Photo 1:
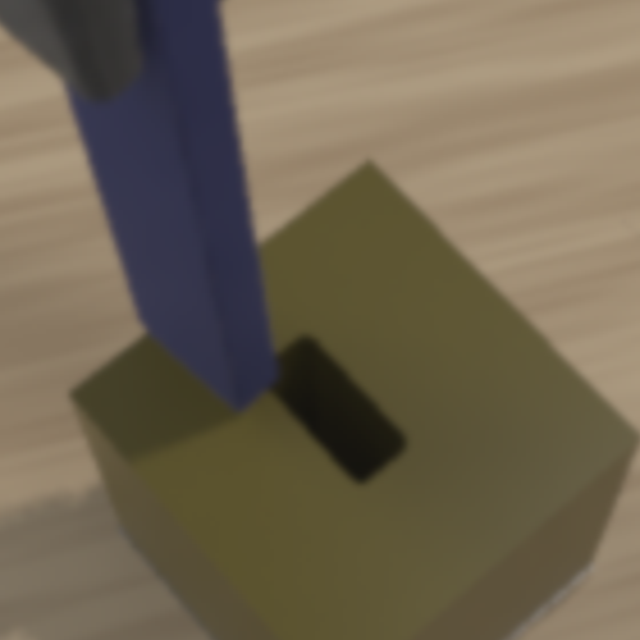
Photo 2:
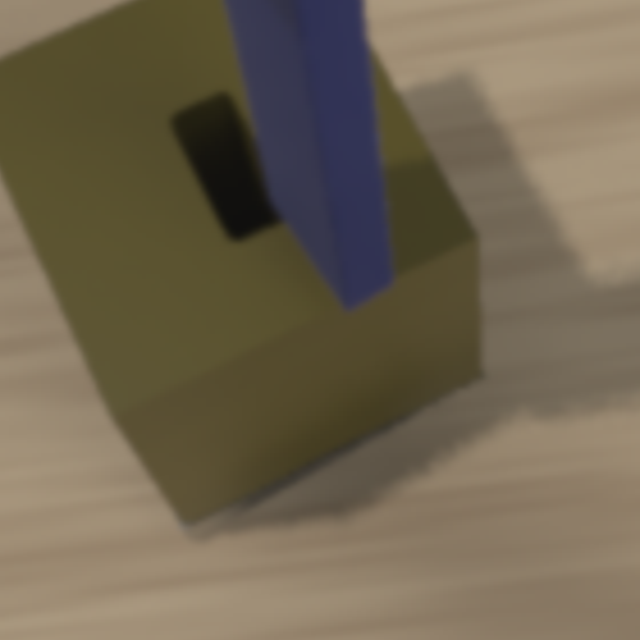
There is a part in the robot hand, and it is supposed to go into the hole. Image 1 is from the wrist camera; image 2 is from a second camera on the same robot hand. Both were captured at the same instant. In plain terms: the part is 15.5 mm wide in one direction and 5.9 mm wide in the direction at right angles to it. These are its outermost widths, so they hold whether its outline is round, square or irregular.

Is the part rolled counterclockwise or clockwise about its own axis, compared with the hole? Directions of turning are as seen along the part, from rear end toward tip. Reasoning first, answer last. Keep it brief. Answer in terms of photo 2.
Across its tip, its midline runs from [307, 254] to [356, 225]
Matched to the hole, that would run from [306, 252] to [357, 227]
So it's rolled about 6° counterclockwise
Final answer: counterclockwise

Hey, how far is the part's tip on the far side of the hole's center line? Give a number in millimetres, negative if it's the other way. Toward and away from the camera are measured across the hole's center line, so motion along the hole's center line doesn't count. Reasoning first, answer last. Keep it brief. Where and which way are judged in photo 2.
Photo 2: tip at [332, 240], hole at [229, 166]
Photo 1: tip at [207, 348], hole at [332, 408]
Let g be the gap along the axis, d the offset away from photo 2's camera, and s the offset to the right in photo 2
s ≈ 8.3 mm
In photo 2 it looks -10.6 mm out along the axis: 0.41 g + 0.91 d - 0.04 s = -10.6
In photo 1 it looks 6.9 mm out along the axis: 0.34 g - 0.83 d - 0.43 s = 6.9
Solving: g = 1.5 mm, d = -12.0 mm
Final answer: -12.0
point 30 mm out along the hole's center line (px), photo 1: [327, 295]
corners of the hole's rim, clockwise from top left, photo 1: [252, 372], [307, 329], [414, 444], [359, 490]
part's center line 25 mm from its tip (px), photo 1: [185, 253]
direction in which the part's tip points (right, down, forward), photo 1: [0.01, 0.39, 0.92]
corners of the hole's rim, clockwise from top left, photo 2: [165, 116], [228, 87], [295, 216], [230, 247]
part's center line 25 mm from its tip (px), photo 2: [314, 141]
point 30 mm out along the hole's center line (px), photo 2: [189, 40]
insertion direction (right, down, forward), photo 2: [0.00, 0.40, 0.92]
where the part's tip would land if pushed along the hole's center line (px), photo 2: [333, 245]
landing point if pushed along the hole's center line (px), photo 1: [208, 353]
